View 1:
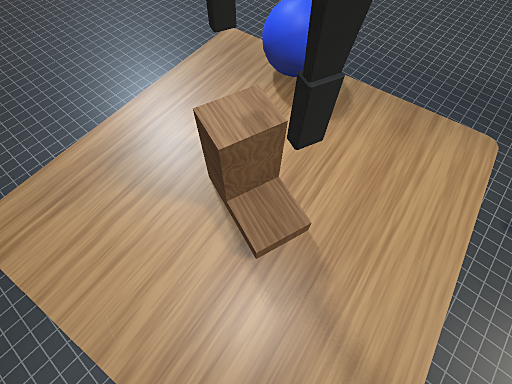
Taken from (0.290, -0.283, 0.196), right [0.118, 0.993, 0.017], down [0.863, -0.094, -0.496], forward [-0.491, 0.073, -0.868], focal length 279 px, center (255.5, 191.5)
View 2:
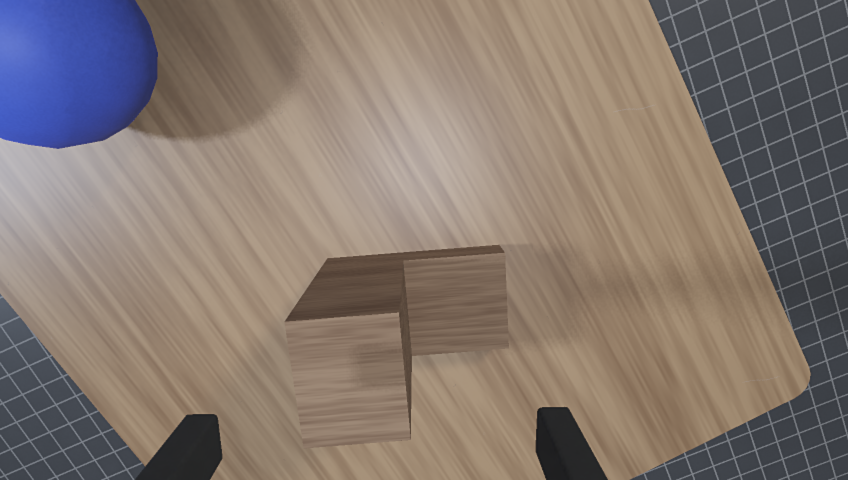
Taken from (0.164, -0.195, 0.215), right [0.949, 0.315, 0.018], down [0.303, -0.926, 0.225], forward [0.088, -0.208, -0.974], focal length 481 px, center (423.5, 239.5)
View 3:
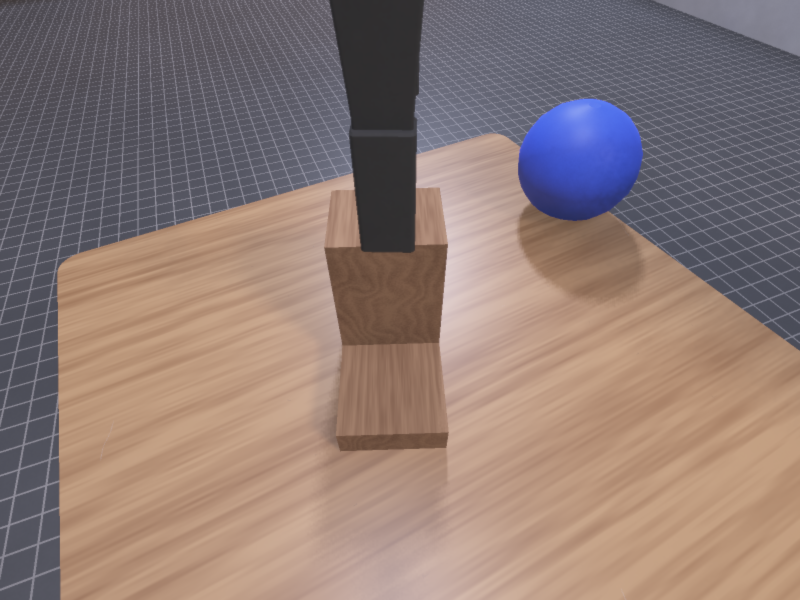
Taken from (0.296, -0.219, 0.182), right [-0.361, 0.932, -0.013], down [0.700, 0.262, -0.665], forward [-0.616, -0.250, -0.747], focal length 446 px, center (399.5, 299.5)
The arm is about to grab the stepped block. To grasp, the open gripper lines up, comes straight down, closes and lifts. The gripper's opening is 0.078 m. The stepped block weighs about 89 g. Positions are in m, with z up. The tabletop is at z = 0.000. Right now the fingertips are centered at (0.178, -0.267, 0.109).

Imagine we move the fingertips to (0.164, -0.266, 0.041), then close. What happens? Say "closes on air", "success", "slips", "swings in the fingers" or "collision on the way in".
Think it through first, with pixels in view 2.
Open fingertips: (254, 313) and (459, 309)
Their height above the table: 0.041 m
Way in: clear.
The fingers overlap it by 0.034 m from their tips.
Width at the pads: 0.035 m
Once gripped, the pads press on it head-on.
Weight: about 89 g
Center of mass: (382, 326), 0.014 m horizontally from the middle of where it's gripped
The pads can hold that.
Answer: success
